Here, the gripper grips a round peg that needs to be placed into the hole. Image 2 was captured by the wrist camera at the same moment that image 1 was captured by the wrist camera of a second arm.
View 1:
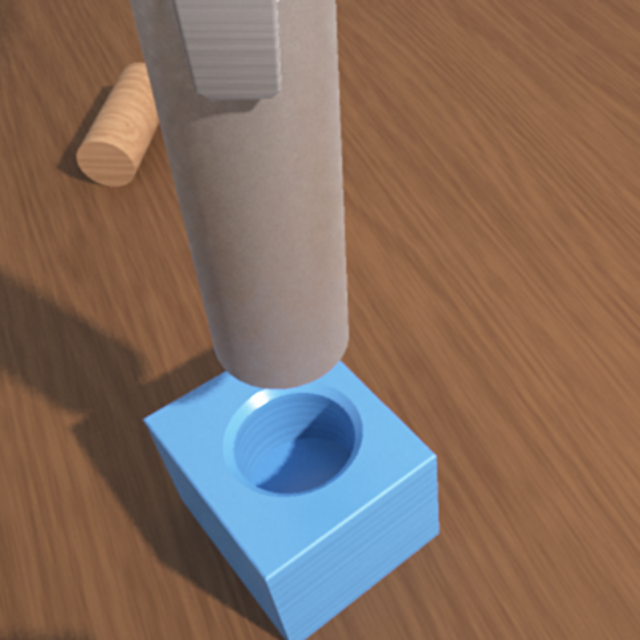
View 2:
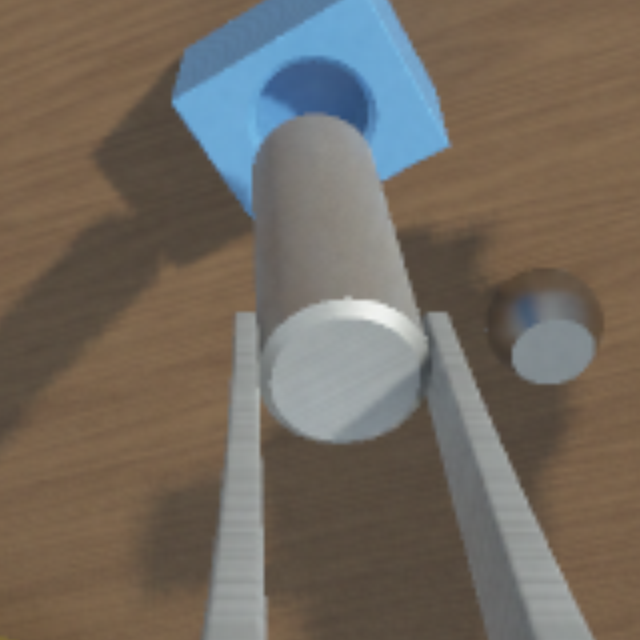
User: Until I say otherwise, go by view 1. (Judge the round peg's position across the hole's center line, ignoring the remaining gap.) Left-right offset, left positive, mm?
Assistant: -2.6 mm
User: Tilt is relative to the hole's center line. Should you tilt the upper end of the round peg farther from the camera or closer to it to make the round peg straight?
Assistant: farther
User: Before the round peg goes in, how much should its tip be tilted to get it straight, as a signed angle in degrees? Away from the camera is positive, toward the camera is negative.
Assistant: -4°
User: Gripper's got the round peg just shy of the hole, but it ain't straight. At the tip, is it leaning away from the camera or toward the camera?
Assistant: Away
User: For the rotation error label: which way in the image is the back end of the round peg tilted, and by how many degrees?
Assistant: Right, 3°
